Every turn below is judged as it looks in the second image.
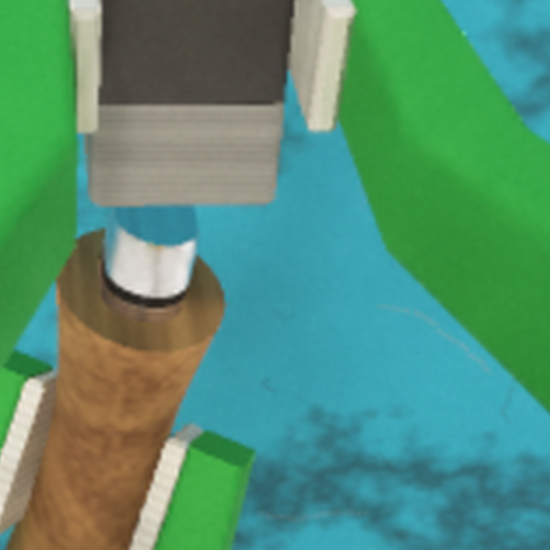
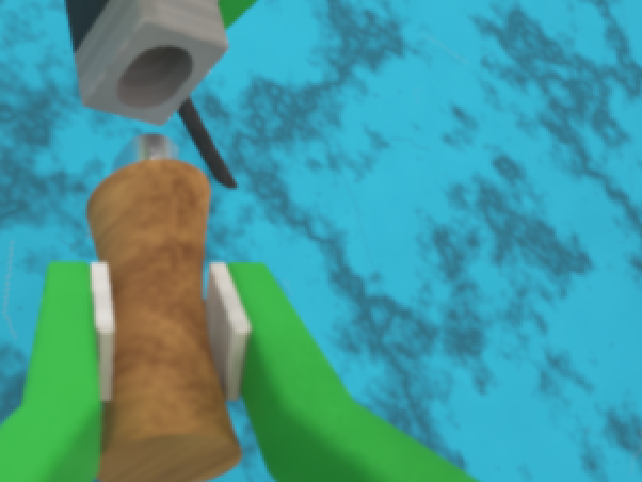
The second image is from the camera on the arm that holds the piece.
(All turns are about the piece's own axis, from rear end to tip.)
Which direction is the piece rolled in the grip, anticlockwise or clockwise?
Clockwise

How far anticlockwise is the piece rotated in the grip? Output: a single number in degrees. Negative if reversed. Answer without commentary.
-26
